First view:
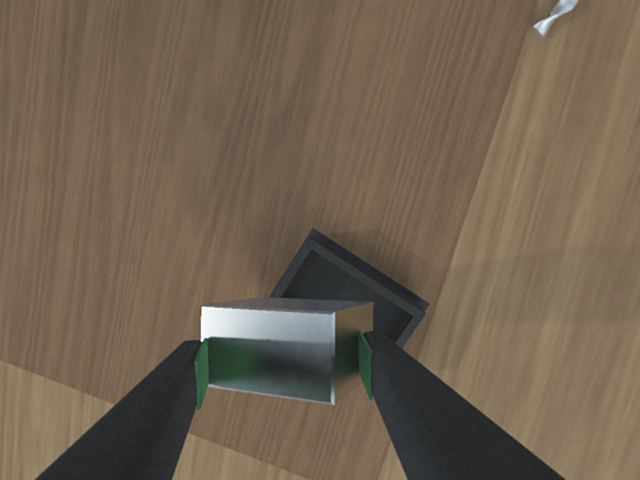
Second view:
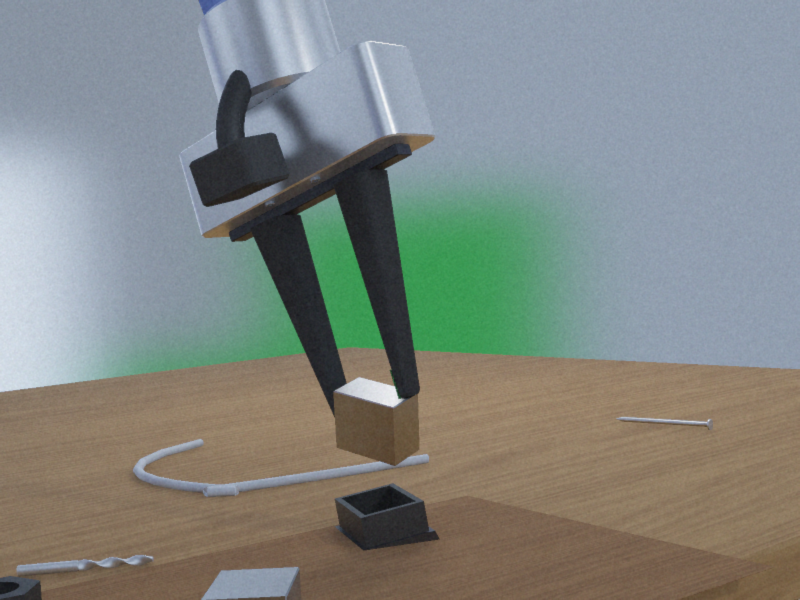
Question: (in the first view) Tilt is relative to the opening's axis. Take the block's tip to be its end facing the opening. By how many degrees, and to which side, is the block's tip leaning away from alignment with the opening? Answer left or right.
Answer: 15 degrees, right
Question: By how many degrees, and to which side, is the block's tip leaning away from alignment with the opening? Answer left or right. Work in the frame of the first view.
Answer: 15 degrees, right
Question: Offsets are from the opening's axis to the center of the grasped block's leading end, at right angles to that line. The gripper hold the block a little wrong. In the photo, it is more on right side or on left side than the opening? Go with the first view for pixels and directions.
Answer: Left side
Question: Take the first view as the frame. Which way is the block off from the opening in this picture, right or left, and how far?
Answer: Left, 6.0 mm
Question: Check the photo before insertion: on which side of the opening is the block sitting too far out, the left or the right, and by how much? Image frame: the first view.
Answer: The left, 6.0 mm
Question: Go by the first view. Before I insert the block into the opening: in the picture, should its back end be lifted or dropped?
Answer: Dropped
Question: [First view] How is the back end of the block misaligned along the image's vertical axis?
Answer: Tilted up
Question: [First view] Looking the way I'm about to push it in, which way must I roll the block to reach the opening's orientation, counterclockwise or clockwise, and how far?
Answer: Clockwise, 34°.
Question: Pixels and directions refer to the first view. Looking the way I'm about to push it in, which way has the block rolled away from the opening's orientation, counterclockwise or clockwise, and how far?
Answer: Counterclockwise, 34°.
